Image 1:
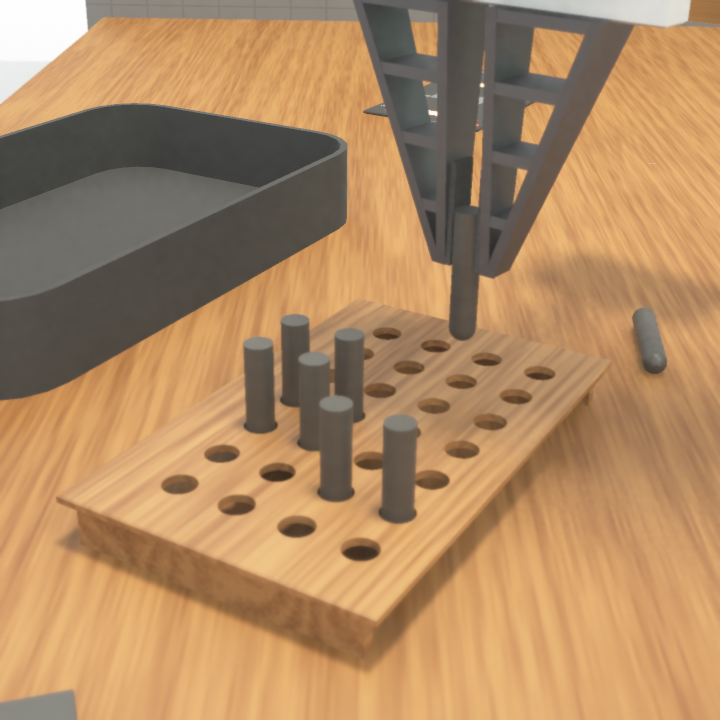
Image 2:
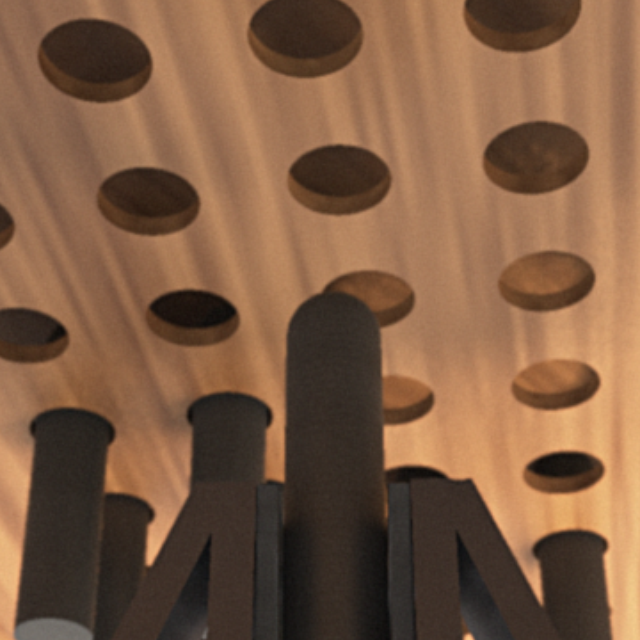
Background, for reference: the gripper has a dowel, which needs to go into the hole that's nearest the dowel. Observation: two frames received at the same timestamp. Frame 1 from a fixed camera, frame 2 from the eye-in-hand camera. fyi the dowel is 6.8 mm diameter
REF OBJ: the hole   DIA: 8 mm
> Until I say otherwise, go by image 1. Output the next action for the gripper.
It's lined up and straight, so guide it straight in.
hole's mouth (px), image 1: (461, 381)
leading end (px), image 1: (461, 339)
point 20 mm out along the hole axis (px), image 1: (465, 308)
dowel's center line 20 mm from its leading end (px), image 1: (466, 263)
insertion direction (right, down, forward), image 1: [-0.01, 0.90, 0.44]
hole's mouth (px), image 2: (339, 180)
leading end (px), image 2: (333, 301)
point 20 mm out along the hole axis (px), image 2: (341, 396)
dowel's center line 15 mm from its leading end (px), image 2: (334, 476)
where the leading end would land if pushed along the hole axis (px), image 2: (332, 181)
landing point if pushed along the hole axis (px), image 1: (459, 381)
